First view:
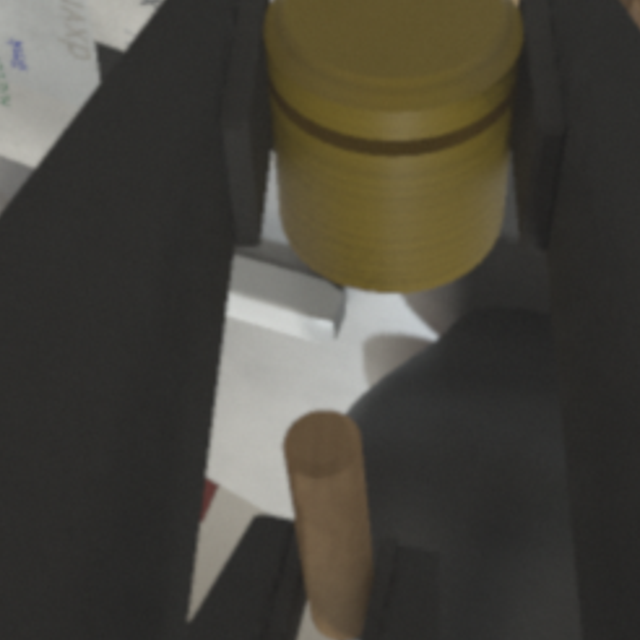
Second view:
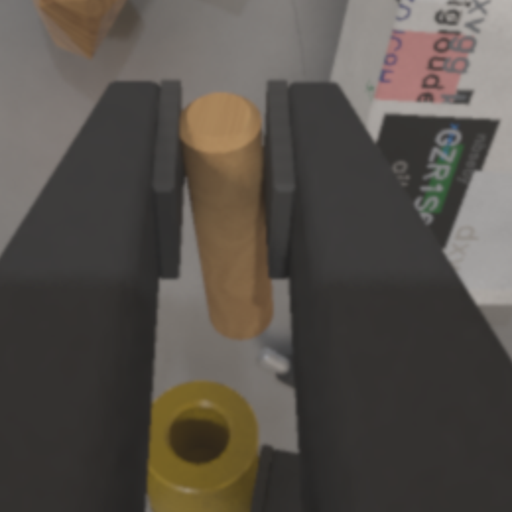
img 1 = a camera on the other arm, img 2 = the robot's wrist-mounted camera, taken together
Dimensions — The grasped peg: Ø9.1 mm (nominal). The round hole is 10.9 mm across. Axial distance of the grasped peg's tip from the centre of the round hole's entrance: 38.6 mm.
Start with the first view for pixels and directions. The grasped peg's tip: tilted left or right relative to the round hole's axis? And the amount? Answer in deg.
3° left
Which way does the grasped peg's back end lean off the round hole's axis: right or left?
Right
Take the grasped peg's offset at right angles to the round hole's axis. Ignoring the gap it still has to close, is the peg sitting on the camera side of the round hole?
Yes
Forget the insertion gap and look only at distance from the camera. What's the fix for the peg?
Move it away from the camera.
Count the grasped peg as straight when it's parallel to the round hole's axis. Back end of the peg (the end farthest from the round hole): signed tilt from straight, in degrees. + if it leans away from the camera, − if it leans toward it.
-4°
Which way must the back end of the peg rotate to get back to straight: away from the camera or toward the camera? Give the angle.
Away from the camera, 4°
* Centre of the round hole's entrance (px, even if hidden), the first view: [390, 205]
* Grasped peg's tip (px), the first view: [320, 436]
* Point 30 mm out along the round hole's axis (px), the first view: [388, 384]
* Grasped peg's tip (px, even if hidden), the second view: [241, 315]
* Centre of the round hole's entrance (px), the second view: [199, 432]
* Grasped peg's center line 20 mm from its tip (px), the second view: [231, 228]
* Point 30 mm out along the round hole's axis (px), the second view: [193, 333]
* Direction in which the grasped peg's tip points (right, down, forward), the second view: [0.07, 0.69, 0.72]
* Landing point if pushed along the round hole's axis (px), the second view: [241, 448]
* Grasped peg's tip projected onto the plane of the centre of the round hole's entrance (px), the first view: [307, 216]
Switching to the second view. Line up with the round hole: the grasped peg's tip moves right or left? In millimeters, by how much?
7.2 mm left
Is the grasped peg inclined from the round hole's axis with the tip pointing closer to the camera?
No
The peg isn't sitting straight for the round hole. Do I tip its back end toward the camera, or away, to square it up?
Away
